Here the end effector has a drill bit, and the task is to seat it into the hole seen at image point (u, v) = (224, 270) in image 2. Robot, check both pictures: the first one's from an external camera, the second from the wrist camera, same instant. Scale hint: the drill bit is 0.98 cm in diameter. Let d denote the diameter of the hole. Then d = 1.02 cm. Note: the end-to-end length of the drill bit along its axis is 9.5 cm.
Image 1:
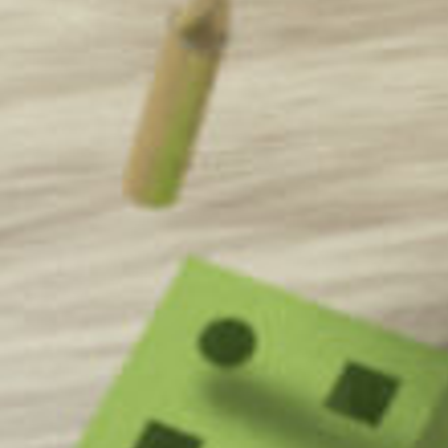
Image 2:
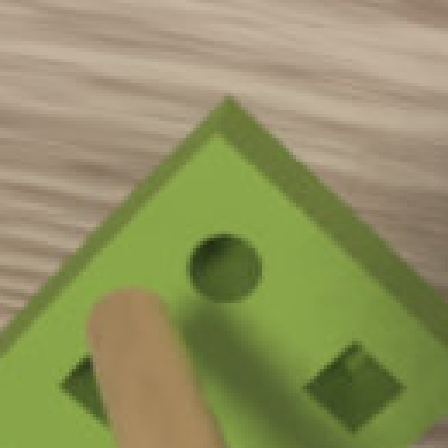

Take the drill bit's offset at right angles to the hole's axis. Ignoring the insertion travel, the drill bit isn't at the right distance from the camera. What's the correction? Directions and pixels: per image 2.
Move it farther from the camera.

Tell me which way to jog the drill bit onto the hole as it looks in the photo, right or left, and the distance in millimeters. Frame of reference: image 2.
Right, 9.8 millimeters

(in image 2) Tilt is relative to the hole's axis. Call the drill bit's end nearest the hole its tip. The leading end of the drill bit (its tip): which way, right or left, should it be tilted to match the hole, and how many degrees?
Right, 15°
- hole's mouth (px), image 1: (227, 341)
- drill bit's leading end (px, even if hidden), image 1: (150, 189)
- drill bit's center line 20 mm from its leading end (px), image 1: (173, 114)
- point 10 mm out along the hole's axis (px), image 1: (224, 310)
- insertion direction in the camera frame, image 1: [-0.03, 0.55, 0.84]
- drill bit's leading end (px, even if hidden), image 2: (128, 324)
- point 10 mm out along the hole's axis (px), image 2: (220, 295)
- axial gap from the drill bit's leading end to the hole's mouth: 39.7 mm
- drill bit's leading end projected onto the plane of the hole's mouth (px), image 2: (163, 218)
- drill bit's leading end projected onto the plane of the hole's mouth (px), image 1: (168, 320)
